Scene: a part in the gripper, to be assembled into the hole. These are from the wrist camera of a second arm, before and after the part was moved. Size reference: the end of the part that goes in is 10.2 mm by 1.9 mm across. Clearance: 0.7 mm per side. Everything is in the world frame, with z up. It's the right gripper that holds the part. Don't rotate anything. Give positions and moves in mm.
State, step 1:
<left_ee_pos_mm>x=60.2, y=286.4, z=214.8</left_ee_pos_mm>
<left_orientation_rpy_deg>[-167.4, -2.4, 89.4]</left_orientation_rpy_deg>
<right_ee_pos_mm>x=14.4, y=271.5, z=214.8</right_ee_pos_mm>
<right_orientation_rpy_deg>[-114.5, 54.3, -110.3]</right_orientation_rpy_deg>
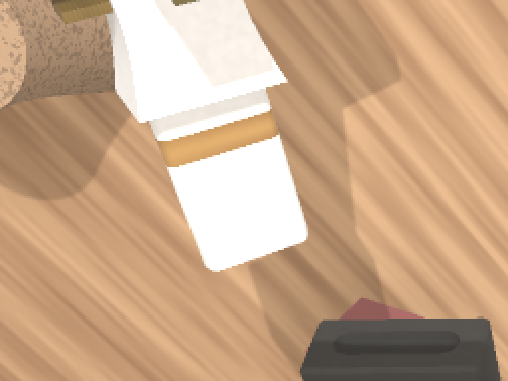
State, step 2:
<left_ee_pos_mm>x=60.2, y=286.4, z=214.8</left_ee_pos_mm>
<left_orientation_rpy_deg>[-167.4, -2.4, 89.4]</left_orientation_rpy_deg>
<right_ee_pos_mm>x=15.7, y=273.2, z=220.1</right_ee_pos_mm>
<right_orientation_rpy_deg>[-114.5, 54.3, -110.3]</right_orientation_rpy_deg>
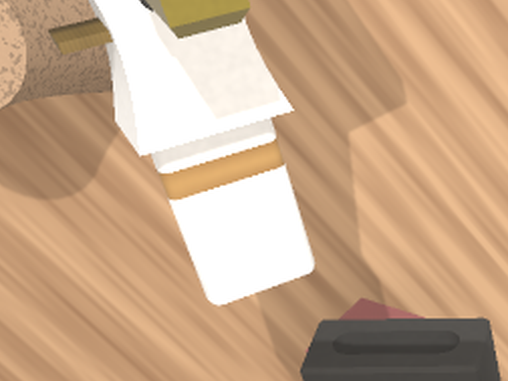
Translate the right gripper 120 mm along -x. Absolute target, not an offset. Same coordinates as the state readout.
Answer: x=-104.3, y=273.2, z=220.1
